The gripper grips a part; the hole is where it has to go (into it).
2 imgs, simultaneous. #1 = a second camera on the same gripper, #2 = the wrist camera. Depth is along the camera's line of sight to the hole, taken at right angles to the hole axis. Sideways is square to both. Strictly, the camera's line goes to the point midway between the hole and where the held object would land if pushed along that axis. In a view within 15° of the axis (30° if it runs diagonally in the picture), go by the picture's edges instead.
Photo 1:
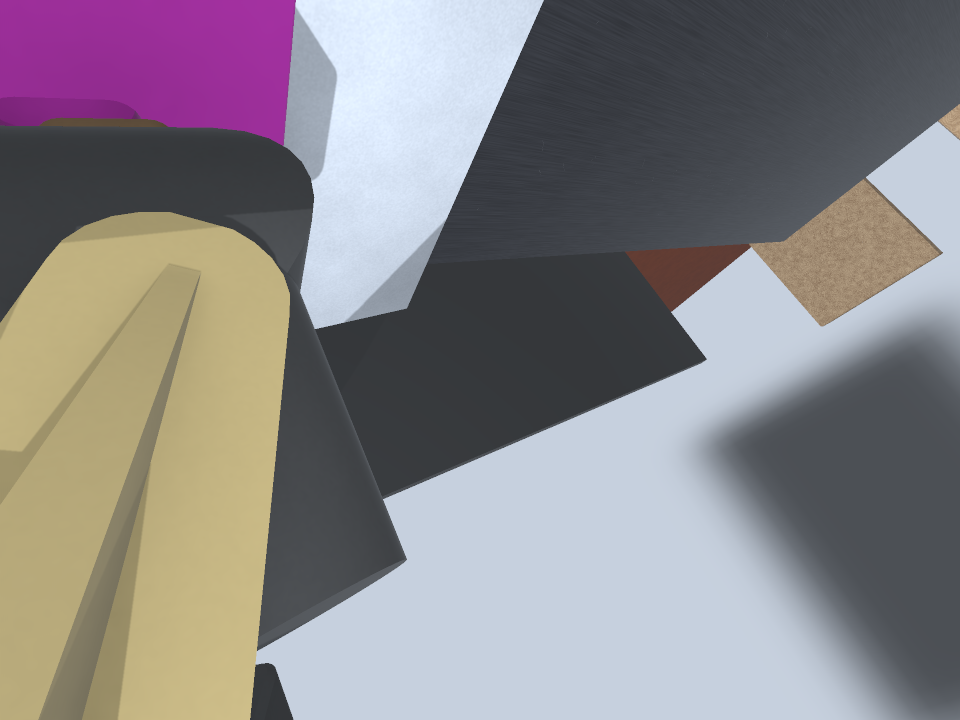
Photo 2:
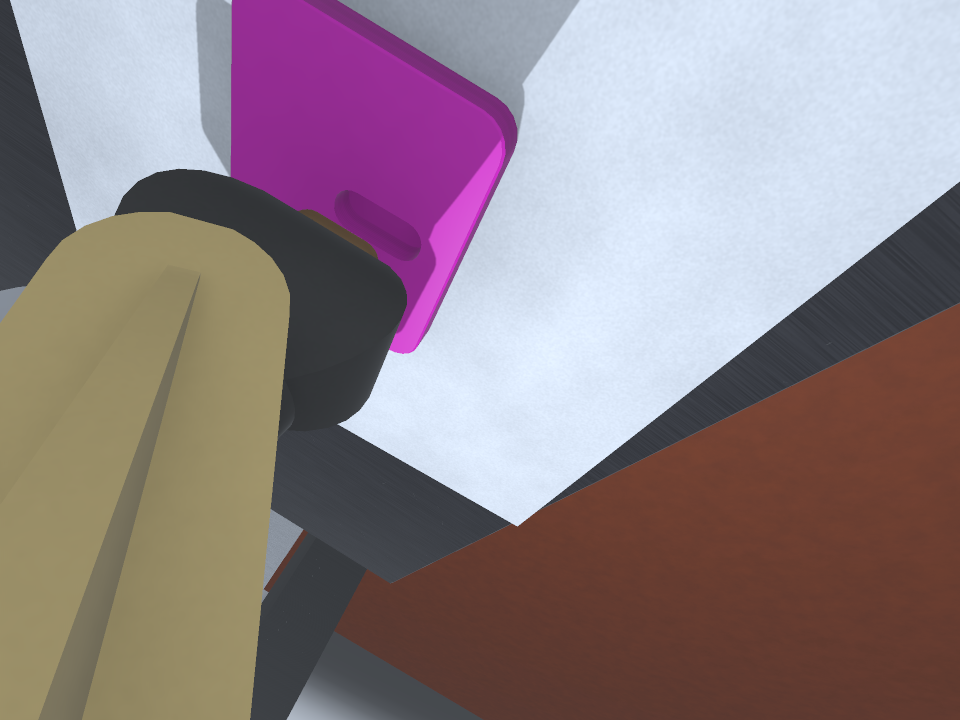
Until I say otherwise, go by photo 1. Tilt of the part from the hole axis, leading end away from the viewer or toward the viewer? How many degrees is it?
0°
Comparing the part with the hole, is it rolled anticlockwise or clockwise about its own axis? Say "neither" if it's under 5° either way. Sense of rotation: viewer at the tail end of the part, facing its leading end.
neither
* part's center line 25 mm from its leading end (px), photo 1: [155, 258]
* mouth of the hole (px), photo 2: [377, 226]
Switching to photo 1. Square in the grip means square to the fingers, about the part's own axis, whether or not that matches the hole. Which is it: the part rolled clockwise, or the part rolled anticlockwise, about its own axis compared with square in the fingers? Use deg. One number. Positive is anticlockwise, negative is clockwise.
5
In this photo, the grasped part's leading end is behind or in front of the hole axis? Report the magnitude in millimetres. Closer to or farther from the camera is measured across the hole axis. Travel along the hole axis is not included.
2.5 mm in front
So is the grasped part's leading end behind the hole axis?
no
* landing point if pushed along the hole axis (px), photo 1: [99, 111]
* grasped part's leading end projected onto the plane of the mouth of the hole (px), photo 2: [356, 226]
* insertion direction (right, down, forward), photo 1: [-0.48, -0.82, 0.31]
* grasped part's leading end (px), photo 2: [338, 242]
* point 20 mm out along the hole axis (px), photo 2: [324, 277]
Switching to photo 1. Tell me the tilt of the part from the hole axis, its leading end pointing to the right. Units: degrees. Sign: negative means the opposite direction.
-1
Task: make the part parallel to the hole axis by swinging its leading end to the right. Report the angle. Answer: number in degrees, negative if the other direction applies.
1
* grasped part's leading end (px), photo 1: [110, 141]
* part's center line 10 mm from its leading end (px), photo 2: [309, 267]
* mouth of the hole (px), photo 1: [70, 125]
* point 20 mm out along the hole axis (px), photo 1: [100, 214]
